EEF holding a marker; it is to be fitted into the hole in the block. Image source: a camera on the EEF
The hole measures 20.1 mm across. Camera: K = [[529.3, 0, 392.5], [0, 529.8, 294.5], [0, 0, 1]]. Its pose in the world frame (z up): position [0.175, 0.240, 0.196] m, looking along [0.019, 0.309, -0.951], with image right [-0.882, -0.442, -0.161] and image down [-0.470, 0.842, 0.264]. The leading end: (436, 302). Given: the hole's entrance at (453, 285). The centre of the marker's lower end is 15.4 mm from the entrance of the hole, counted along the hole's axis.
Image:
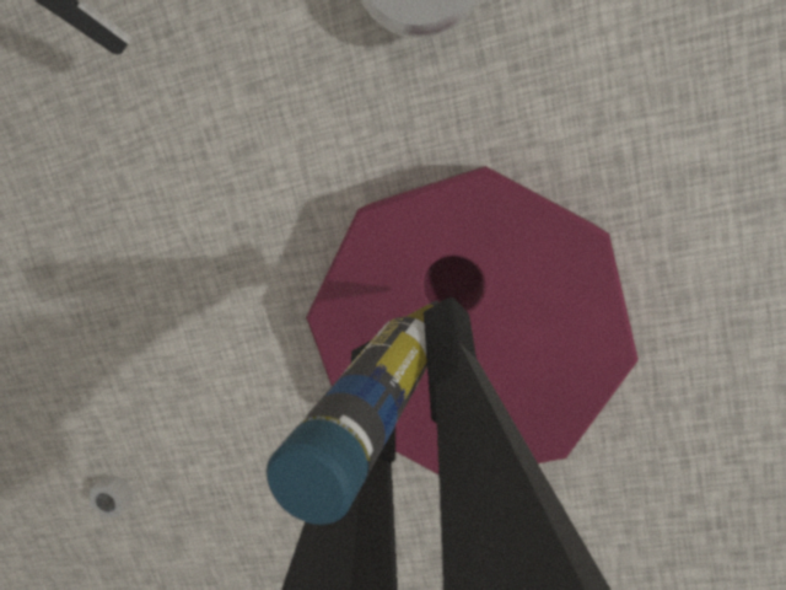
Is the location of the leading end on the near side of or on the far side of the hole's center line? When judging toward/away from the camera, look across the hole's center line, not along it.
Far side
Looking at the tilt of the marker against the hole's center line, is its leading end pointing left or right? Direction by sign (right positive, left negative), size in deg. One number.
7
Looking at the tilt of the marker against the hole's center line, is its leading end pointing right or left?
Right
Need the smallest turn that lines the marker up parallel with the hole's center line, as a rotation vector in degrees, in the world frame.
[6, -6, 0]
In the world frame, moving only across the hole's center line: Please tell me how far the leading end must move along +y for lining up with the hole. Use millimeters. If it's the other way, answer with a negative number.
-3.3
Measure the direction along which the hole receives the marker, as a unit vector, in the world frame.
[0.00, 0.00, -1.00]
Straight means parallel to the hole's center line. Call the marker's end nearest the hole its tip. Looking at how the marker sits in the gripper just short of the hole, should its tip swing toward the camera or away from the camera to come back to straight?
Its tip should swing 4° away from the camera.
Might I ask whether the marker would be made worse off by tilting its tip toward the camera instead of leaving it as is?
Yes
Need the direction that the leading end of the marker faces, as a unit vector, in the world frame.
[-0.10, -0.10, -0.99]
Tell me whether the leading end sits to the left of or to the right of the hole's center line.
Left
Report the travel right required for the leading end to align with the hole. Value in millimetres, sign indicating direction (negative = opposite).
3.8
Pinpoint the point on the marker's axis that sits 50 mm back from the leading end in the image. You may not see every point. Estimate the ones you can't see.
(386, 373)
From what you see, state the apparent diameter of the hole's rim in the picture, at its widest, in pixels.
60 px
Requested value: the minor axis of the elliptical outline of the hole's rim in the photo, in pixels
58 px
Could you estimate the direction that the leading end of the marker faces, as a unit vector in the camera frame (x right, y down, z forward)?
[0.30, -0.30, 0.91]
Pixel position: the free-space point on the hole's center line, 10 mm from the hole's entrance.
(451, 293)
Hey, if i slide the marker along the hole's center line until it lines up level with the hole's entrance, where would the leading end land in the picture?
(440, 289)
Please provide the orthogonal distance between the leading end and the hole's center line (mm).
4.5 mm
